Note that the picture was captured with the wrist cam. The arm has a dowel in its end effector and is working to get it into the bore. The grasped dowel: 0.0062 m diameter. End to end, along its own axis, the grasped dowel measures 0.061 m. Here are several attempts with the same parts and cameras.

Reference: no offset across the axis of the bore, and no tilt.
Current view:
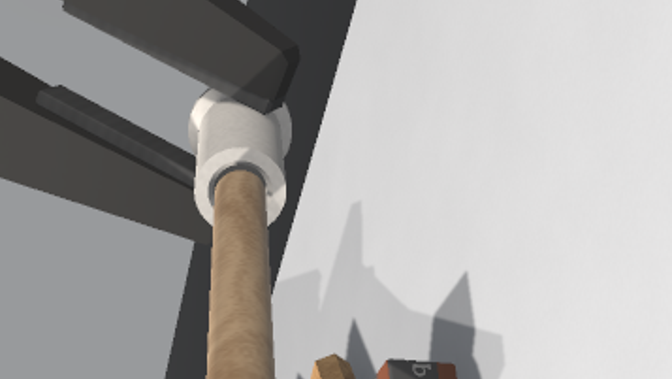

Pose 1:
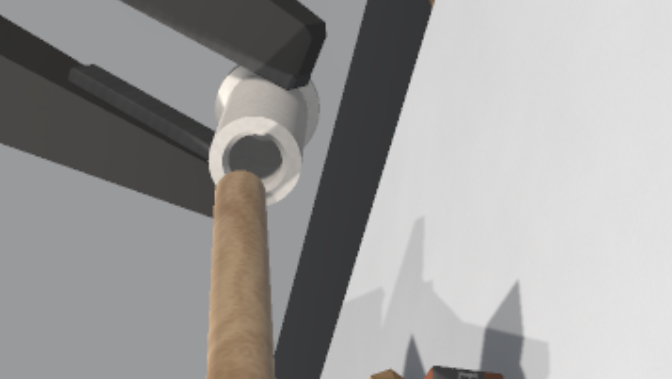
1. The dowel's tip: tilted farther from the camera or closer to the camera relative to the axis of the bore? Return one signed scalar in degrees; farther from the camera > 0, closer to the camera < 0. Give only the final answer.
-1
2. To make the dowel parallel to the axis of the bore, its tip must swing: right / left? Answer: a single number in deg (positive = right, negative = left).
+6
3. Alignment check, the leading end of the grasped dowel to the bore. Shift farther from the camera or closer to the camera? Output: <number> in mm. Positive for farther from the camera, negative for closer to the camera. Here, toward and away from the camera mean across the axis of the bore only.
-3.8
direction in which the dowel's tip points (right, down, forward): [0.00, -0.55, 0.84]

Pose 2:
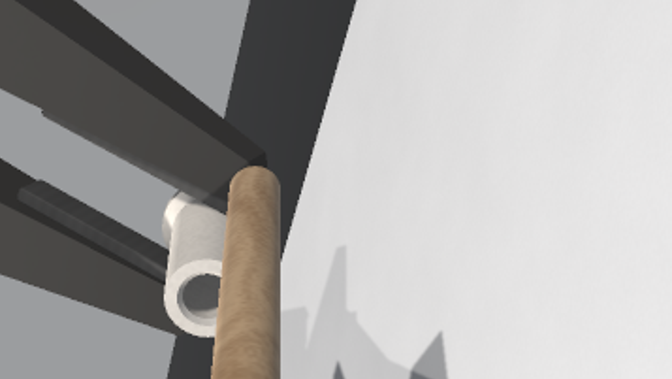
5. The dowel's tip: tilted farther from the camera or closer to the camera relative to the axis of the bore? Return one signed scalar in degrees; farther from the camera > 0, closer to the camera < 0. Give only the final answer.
0
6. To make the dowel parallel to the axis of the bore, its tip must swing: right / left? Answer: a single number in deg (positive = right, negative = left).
-2
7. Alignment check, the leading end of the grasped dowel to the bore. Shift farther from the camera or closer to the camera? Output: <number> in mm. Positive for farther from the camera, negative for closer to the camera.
+15.1
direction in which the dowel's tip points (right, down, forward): [0.03, -0.55, 0.83]
